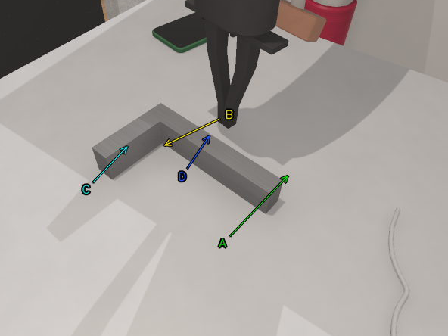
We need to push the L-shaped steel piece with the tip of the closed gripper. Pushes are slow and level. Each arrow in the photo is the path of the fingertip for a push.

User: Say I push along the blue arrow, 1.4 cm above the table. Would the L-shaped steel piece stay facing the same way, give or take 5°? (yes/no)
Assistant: no
